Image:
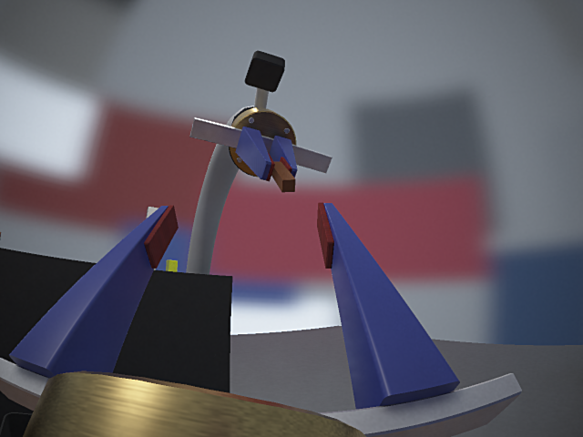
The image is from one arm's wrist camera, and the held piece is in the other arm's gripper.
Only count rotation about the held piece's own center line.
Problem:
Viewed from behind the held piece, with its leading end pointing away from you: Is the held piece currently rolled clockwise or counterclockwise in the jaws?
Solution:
Clockwise
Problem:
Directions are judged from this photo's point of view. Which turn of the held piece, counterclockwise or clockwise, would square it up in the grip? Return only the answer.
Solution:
Clockwise
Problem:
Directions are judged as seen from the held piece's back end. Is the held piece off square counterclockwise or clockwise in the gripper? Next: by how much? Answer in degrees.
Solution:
16° clockwise
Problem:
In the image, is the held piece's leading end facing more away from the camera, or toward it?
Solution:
Toward
